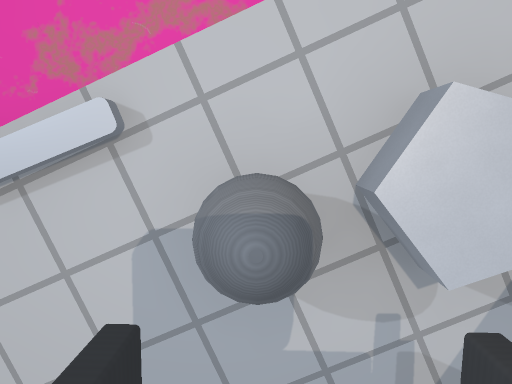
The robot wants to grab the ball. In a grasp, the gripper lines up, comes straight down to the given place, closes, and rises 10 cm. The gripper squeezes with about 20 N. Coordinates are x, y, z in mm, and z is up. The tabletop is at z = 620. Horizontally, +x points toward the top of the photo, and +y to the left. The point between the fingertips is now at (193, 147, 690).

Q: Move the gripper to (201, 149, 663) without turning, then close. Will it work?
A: No

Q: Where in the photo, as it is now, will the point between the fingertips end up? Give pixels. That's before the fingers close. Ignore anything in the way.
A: (287, 294)

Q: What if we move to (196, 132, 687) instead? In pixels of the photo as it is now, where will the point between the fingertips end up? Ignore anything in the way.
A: (355, 347)

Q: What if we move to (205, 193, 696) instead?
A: (115, 332)
